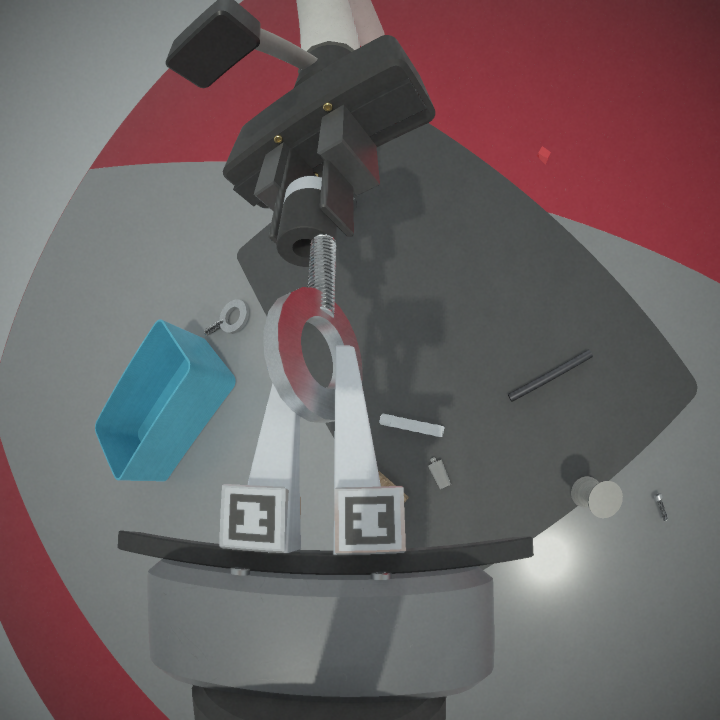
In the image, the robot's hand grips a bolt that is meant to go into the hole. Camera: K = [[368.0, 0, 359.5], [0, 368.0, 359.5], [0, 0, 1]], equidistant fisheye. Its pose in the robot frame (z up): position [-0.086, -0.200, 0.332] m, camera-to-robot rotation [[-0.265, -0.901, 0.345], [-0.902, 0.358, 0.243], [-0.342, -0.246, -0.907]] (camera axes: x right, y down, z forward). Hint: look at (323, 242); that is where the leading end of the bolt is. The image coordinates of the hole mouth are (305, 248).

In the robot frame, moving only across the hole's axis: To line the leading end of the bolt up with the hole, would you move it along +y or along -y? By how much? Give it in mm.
8 mm +y
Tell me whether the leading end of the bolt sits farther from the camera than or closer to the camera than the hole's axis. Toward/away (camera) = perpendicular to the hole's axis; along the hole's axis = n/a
closer
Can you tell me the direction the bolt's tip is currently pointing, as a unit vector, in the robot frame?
[0.97, -0.21, -0.14]
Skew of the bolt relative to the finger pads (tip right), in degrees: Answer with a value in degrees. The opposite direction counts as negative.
0
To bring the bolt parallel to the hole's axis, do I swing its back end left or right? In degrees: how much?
0 deg
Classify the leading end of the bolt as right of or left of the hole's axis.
right
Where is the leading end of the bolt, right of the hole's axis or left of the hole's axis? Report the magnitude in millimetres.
7 mm right
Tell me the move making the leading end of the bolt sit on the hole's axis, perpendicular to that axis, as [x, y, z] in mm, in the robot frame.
[1.5, 8.2, -1.1]
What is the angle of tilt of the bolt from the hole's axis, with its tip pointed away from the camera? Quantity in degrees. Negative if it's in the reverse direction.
-2
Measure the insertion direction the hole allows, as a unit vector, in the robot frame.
[0.96, -0.20, -0.17]
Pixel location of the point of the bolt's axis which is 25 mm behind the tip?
(320, 295)
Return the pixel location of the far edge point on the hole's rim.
(305, 257)
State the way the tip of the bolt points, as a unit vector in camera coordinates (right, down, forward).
[-0.01, -0.91, 0.41]
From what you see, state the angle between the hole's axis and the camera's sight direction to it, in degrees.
47
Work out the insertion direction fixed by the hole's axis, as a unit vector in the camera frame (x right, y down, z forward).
[-0.02, -0.90, 0.44]
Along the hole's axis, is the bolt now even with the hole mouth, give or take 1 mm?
yes
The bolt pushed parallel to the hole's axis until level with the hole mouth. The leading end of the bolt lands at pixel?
(323, 240)
